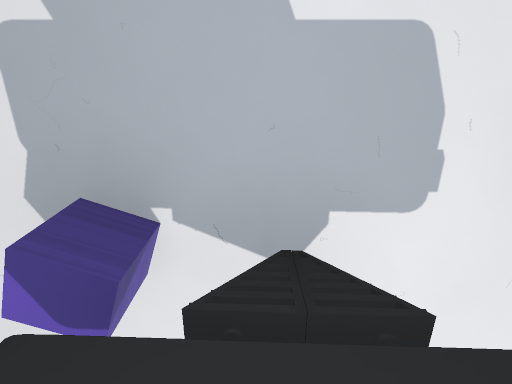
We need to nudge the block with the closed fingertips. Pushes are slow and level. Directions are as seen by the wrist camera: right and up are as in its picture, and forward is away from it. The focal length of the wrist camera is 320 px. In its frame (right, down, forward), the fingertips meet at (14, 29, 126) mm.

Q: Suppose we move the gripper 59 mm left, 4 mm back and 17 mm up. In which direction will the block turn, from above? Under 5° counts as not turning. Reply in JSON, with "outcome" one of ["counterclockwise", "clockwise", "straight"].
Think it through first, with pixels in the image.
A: The push goes from (290, 265) to (135, 222).
In the image, it goes mostly left.
The center of mass is at (91, 264). Projected to the push's height, it's at (107, 246).
The push's line passes above the center of mass.
Pushing left, above the center of mass, turns it counterclockwise.
Answer: {"outcome": "counterclockwise"}
